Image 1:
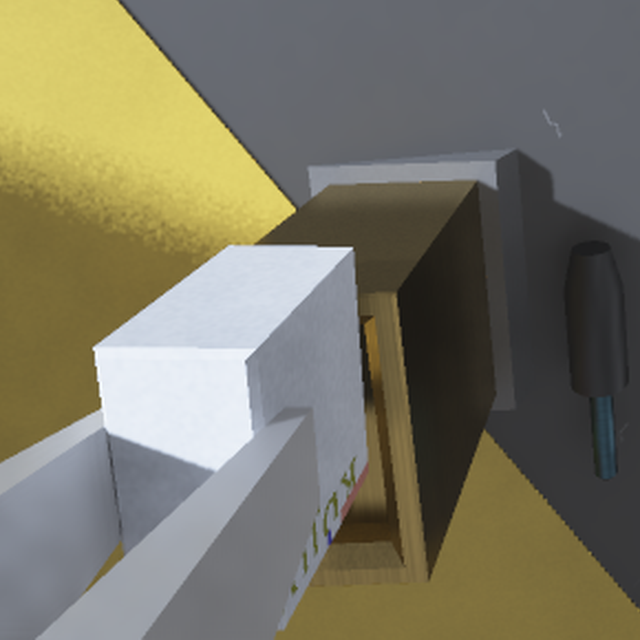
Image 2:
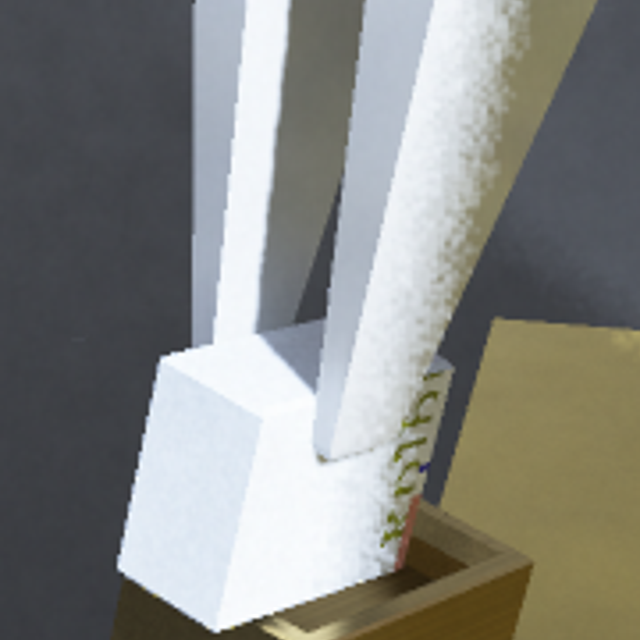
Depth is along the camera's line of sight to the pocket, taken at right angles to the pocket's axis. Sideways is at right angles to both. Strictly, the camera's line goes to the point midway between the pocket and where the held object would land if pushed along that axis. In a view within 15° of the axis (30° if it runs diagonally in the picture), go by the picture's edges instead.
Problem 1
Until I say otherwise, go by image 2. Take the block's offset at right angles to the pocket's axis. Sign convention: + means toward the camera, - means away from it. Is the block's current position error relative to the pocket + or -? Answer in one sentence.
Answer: The error is +.

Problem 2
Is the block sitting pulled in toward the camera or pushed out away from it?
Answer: Pulled in toward the camera, 9.0 mm.

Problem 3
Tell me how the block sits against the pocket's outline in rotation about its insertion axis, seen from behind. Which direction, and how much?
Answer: Clockwise, 3 degrees

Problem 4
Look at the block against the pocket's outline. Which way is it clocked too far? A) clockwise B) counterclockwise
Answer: A

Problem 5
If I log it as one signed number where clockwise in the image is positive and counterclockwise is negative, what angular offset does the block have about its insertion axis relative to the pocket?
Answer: 3°

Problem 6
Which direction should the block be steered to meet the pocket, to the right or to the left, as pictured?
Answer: It should be steered to the right.

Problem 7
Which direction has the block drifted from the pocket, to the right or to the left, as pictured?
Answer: It has drifted to the left.
